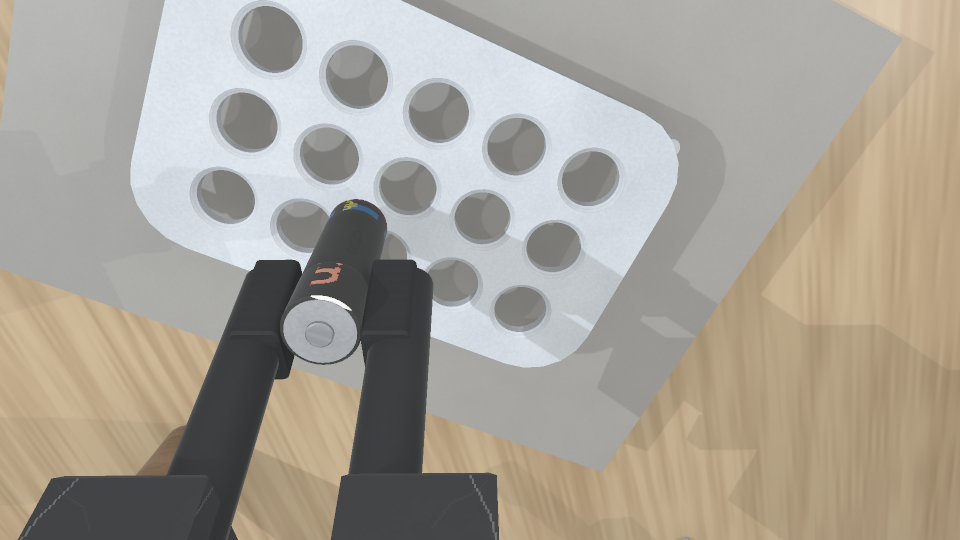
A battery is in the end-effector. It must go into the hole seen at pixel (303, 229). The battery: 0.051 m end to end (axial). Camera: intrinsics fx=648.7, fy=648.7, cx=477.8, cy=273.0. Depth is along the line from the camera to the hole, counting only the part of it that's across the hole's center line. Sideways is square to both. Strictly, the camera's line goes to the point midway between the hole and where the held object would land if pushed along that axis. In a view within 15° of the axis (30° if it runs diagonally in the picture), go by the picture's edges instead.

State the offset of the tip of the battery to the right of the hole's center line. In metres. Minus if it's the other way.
0.012

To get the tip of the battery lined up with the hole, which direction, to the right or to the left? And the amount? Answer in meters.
Left, 0.012 m

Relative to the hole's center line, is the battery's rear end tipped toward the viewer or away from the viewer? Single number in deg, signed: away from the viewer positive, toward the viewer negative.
-1

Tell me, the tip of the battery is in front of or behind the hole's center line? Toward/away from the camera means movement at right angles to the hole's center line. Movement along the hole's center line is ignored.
In front

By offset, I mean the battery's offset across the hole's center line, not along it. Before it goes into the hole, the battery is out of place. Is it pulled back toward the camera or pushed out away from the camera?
Pulled back

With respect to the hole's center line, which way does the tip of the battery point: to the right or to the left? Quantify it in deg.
Left, 1 degree

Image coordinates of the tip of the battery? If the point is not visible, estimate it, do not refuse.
(358,226)

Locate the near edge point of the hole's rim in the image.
(314,206)

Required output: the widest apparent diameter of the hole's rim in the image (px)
58 px

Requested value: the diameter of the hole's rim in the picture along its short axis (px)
50 px

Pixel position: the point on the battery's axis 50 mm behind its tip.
(320,332)

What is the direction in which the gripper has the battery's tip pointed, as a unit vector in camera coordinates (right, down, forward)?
[-0.03, -0.44, 0.90]

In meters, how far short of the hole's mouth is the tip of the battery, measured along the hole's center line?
0.011 m

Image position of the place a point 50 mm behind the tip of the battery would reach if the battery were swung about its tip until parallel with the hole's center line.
(315,335)

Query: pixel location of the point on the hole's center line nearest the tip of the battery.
(293,246)

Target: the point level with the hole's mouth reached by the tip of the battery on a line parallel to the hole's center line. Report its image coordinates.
(364,210)

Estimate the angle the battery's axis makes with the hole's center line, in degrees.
1 degree
